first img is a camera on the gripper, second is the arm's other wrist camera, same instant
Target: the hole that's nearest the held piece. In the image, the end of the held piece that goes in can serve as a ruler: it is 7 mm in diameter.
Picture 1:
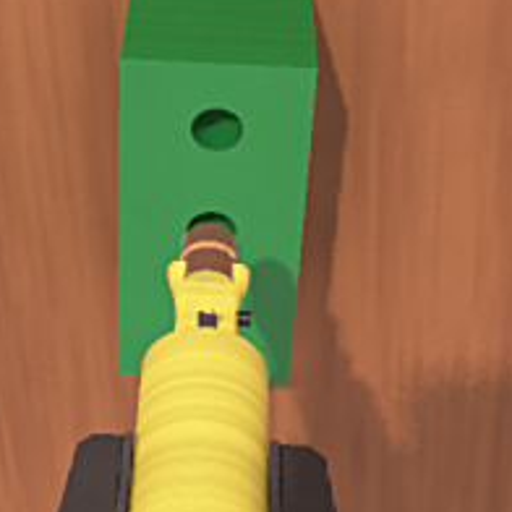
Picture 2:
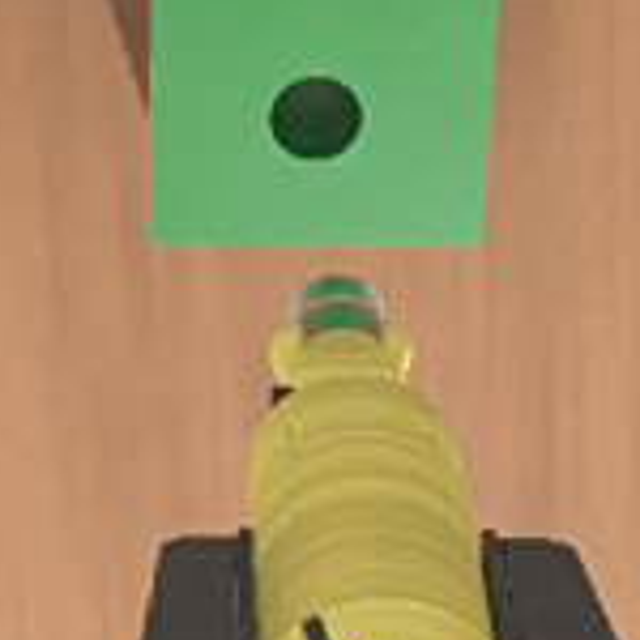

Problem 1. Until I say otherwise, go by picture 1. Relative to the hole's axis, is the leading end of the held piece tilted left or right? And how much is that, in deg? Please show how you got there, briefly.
Leading end at (210, 241)
30 mm back along its center line: (201, 437)
If it were straight, that would be at (202, 435)
The difference has a component of 0.7 px left
At about 9.6 px/mm, that's 0.7 / 9.6 = 0.1 mm
Its tail end leans asin(0.1 / 30) = 0° that way
So: 0°
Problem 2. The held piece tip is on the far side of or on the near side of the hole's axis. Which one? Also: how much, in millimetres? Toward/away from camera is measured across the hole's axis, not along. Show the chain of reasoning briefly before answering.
Picture 1: leading end at (210, 241), hole at (216, 129)
Picture 2: leading end at (335, 313), hole at (316, 118)
Let g be the gap along the axis, d the offset away from picture 1's camera, and s the offset to the right in picture 1
s ≈ -0.3 mm
In picture 1 it looks 13.7 mm out along the axis: 0.6 g + 0.8 d = 13.7
In picture 2 it looks 14.0 mm out along the axis: 0.41 g - 0.9 d - 0.12 s = 14.0
Solving: g = 27.1 mm, d = -3.2 mm
So: 3.2 mm to the near side
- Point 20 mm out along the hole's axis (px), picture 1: (213, 223)
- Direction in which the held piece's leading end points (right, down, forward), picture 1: [0.07, -0.49, 0.87]
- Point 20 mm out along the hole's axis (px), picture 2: (328, 230)
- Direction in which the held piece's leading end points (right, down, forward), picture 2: [0.00, -0.43, 0.90]
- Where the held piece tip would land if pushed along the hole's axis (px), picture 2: (318, 153)
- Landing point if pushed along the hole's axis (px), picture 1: (215, 112)
